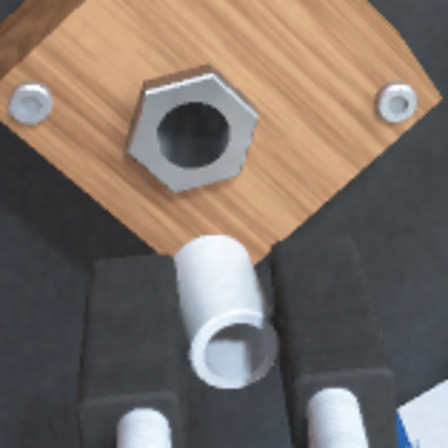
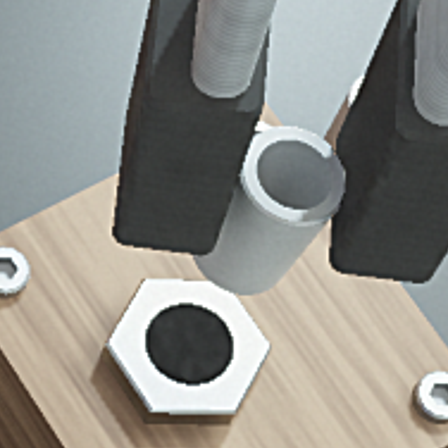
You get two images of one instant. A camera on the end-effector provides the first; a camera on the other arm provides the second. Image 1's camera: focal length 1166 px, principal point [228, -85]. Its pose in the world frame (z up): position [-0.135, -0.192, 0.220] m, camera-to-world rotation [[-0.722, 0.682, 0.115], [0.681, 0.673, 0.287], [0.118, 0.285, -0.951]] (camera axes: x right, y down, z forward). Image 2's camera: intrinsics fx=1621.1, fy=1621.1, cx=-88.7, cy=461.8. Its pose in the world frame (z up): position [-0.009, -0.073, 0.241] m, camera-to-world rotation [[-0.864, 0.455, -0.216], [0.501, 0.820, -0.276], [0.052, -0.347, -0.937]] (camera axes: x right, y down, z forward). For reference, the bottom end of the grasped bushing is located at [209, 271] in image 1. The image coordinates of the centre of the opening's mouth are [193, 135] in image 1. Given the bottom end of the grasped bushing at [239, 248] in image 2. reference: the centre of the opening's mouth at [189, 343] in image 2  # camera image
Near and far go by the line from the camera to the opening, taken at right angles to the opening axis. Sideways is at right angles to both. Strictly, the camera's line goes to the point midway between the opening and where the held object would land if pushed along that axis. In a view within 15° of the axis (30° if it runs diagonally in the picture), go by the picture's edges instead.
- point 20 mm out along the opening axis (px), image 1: [206, 204]
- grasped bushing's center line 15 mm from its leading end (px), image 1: [234, 345]
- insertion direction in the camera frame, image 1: [-0.12, -0.29, 0.95]
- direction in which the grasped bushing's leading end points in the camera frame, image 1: [-0.21, -0.28, 0.94]
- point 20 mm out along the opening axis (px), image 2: [227, 269]
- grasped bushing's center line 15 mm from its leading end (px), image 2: [290, 179]
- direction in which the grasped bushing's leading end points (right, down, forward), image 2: [-0.14, 0.32, 0.94]
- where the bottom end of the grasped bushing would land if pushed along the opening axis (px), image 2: [179, 367]
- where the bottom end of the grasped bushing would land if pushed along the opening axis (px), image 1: [189, 155]

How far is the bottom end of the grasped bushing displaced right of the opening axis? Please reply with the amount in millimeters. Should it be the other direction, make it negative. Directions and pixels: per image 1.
-1.2

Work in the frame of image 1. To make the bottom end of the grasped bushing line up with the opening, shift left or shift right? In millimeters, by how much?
right, 1.2 mm

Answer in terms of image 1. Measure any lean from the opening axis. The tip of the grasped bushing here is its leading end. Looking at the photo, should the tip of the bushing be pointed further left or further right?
It should be pointed further right.

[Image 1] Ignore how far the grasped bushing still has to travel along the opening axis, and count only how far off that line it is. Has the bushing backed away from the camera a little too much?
Yes
